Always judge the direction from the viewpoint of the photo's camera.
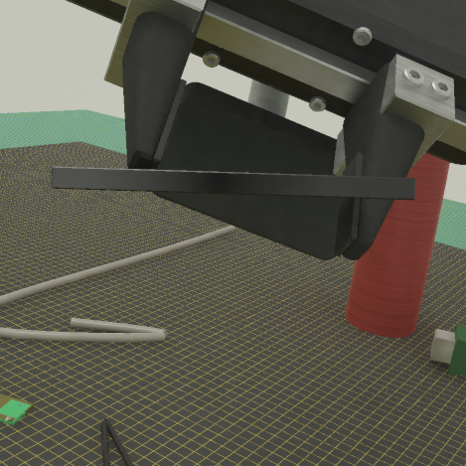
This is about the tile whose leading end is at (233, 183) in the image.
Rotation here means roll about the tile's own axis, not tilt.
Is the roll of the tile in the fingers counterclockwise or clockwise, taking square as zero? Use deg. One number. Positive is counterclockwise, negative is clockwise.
20

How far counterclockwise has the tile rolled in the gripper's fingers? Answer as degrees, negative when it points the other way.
20
